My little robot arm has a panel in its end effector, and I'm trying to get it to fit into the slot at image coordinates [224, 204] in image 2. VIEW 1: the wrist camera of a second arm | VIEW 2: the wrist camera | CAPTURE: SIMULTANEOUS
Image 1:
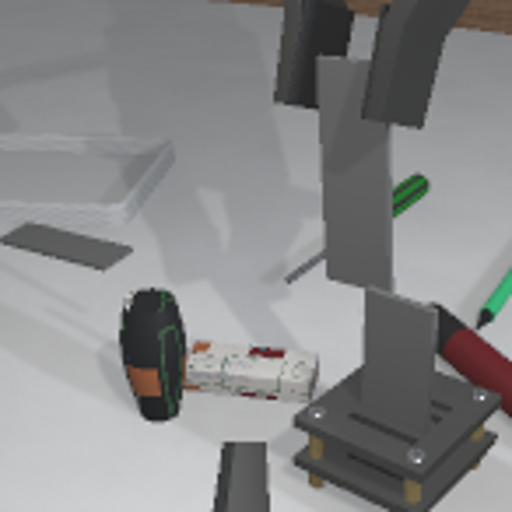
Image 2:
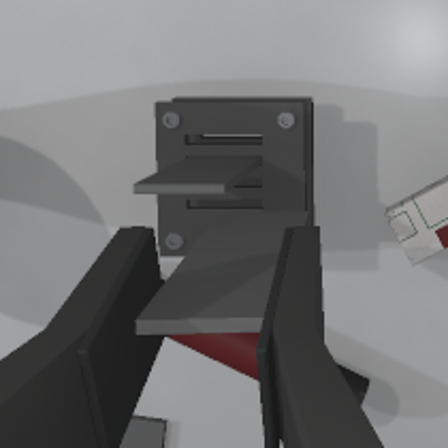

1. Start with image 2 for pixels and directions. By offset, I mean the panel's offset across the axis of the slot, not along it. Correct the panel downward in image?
Yes
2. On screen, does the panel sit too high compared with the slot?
Yes
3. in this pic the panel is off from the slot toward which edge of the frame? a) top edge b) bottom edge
a
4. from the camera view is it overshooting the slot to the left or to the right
to the right
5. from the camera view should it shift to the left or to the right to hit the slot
to the left
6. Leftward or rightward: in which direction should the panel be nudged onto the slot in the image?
Leftward
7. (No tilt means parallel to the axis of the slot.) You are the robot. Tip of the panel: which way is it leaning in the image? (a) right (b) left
b
